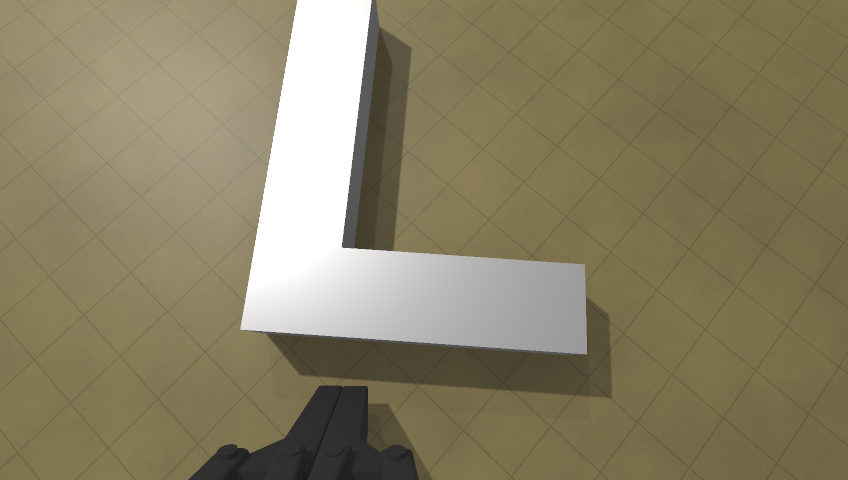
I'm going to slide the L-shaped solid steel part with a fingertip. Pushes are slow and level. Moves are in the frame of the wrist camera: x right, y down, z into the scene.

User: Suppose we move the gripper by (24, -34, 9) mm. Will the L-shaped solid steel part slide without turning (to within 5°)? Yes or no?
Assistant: No

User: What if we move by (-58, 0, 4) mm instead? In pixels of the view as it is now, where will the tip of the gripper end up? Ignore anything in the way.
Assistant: (177, 404)

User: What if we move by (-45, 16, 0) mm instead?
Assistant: (209, 456)

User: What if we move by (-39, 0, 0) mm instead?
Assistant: (228, 408)
